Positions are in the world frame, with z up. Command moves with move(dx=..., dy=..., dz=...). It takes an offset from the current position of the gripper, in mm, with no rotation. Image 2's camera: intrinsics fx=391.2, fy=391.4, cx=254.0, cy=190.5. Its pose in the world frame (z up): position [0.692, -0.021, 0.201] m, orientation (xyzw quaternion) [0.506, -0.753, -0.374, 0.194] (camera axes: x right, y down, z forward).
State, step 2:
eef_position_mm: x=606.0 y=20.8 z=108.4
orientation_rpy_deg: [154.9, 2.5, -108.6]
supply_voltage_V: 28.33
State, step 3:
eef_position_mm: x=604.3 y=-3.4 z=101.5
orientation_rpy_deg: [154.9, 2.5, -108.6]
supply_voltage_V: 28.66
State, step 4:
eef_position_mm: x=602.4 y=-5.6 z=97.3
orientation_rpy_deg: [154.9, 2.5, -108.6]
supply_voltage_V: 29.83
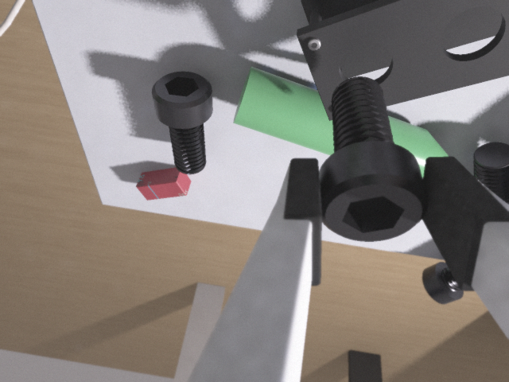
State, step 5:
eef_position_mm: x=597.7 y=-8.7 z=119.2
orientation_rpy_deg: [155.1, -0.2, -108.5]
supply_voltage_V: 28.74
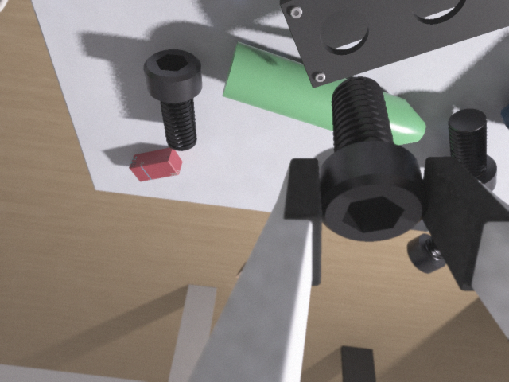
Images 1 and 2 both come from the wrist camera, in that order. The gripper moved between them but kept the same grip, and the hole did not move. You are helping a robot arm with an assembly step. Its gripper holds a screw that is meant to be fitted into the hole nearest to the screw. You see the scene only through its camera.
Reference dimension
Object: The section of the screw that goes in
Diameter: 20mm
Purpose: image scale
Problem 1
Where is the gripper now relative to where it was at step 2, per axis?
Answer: x=-8.3 y=-29.5 z=10.8
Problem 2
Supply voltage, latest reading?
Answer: 28.74 V
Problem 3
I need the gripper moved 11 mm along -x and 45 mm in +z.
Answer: move(dx=-11.0, dy=0.0, dz=45.0)
